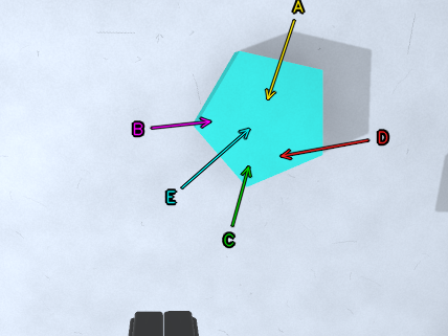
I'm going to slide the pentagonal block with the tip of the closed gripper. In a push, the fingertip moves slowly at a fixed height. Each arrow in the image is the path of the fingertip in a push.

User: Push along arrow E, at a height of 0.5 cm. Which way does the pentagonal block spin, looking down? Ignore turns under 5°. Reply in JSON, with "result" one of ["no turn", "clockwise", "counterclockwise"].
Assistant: {"result": "no turn"}
